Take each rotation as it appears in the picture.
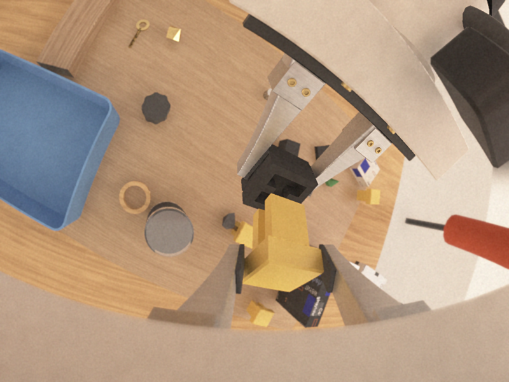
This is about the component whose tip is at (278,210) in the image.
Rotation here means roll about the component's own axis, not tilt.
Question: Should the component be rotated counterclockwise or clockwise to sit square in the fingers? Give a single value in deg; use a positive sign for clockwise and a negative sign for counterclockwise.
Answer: -26

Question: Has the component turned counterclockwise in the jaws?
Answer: no
